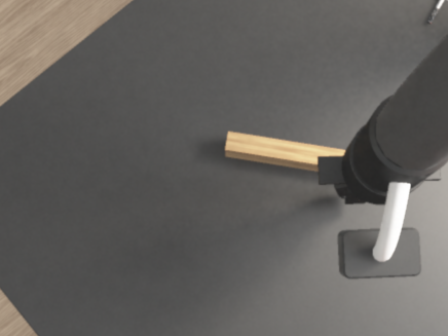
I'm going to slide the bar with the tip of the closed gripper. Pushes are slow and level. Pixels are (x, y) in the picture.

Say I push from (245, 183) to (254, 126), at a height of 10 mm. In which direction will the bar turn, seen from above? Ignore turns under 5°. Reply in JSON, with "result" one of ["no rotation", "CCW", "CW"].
{"result": "CW"}
